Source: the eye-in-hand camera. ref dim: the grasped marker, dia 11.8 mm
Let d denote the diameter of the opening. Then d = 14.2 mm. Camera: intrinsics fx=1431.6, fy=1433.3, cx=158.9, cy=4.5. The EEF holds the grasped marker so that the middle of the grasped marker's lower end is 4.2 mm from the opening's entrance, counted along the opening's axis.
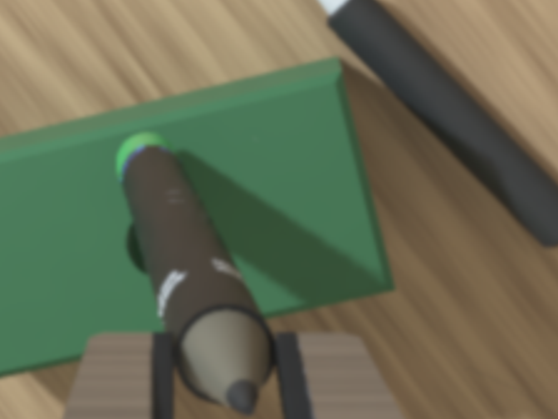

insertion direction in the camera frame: [0.11, -0.03, 0.99]
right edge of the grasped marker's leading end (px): [172, 161]
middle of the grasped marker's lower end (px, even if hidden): [146, 162]
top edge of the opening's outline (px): [161, 206]
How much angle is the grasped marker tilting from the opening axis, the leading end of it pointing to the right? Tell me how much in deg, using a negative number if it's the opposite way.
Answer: -11
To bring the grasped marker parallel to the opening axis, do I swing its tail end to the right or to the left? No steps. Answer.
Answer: left
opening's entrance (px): [161, 242]
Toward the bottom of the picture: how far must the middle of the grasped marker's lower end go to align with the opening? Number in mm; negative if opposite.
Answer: 16.4
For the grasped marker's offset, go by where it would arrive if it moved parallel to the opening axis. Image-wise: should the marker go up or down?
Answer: Down
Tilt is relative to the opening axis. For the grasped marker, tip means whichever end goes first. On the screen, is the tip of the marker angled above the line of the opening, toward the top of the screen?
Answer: Yes
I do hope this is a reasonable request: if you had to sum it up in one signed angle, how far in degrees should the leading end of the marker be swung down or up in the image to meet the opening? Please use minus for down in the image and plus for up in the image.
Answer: -3°
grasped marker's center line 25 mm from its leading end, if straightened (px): [130, 182]
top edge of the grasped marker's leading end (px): [146, 137]
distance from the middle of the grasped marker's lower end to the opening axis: 16.6 mm
